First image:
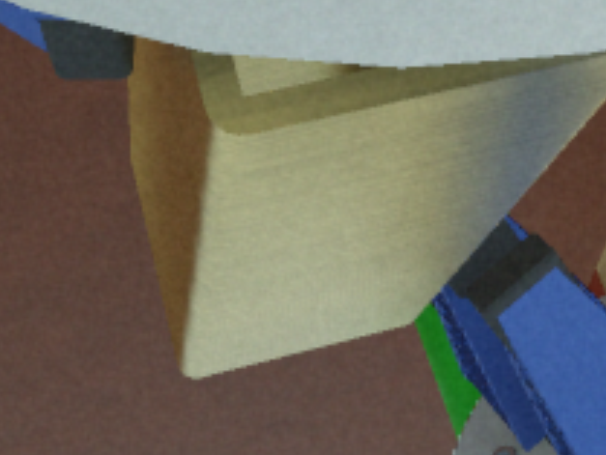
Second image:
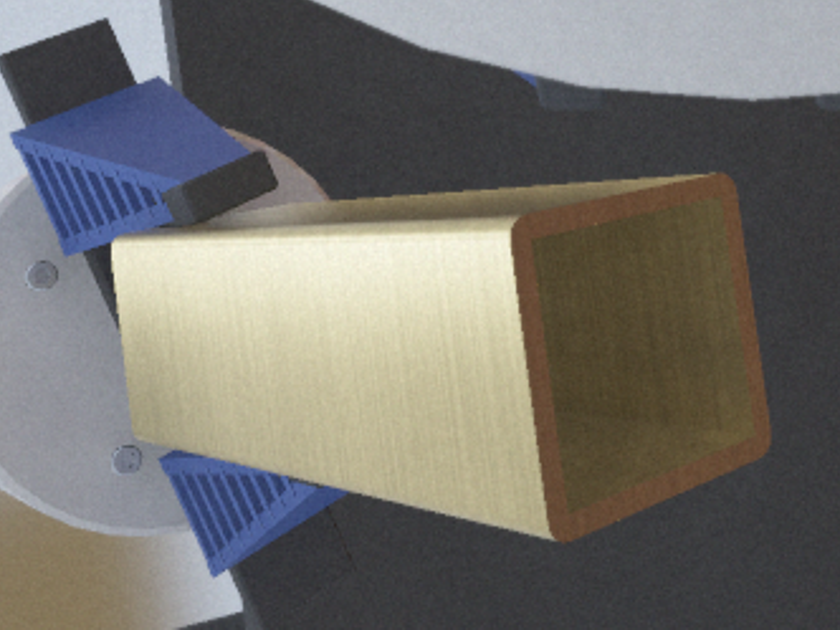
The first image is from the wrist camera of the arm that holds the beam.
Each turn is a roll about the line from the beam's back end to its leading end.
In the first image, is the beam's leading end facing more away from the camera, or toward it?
Away

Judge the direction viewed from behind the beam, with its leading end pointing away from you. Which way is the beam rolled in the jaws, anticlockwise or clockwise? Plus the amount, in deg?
Anticlockwise, 15°

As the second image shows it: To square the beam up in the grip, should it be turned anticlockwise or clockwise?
Anticlockwise

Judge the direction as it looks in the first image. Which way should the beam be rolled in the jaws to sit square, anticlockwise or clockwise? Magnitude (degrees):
Clockwise, 15°

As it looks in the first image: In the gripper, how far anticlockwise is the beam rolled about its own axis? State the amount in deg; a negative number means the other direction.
15
